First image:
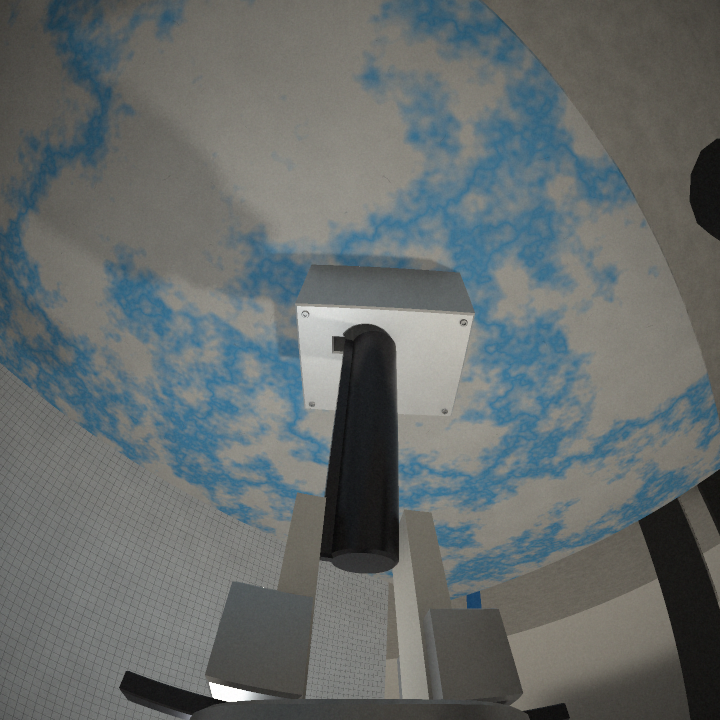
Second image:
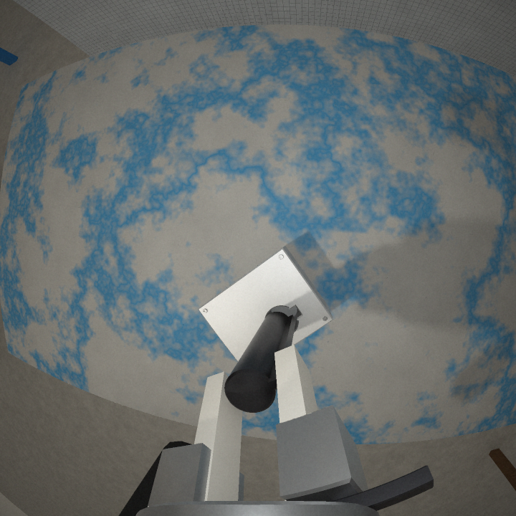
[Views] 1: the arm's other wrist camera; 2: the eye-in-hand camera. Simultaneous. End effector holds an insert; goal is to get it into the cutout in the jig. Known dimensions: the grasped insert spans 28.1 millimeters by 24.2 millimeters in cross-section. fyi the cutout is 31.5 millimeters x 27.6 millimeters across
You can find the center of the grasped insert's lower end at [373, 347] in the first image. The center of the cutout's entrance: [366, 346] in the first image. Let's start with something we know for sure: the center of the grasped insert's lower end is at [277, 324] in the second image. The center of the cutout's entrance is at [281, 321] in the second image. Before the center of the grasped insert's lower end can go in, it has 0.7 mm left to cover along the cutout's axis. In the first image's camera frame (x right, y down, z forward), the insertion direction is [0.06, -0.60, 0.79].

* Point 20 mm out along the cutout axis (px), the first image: [364, 369]
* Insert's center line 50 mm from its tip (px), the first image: [370, 417]
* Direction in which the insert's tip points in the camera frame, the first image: [0.05, -0.65, 0.76]
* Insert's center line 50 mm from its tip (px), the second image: [269, 344]
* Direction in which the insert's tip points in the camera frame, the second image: [0.18, -0.04, 0.98]
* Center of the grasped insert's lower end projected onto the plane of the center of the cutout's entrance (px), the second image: [277, 324]
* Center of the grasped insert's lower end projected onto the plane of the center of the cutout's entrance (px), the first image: [373, 346]

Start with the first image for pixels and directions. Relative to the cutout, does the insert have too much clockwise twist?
Yes.

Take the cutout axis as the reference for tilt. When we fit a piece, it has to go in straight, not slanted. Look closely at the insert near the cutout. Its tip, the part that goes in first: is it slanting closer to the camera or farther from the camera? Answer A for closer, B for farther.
A
